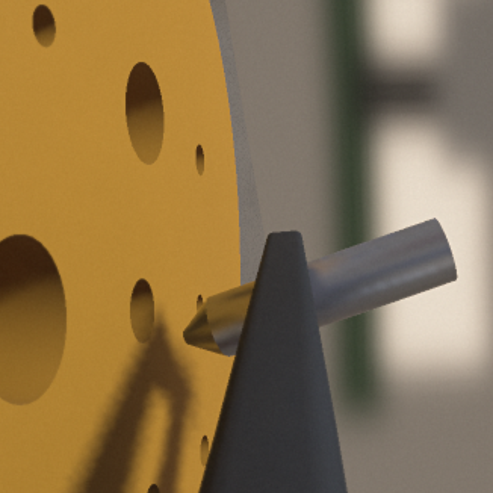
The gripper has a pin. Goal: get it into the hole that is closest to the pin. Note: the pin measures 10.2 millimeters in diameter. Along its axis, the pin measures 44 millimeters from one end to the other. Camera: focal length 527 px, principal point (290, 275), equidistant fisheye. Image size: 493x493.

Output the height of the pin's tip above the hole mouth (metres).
0.007
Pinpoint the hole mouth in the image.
(142, 310)
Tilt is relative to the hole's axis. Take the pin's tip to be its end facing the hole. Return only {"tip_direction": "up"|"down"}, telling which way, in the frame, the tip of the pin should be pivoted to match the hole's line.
{"tip_direction": "up"}
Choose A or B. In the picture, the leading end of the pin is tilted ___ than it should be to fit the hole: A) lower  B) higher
A
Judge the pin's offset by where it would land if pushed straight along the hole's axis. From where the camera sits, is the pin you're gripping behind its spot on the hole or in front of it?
Behind
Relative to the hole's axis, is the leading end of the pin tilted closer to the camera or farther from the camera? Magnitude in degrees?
3° farther
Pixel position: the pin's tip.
(186, 337)
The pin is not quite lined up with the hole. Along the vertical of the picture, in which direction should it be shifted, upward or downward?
Upward
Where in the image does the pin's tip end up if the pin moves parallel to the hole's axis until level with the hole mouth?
(148, 337)
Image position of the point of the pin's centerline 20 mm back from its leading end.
(301, 299)
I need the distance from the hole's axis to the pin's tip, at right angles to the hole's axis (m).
0.005
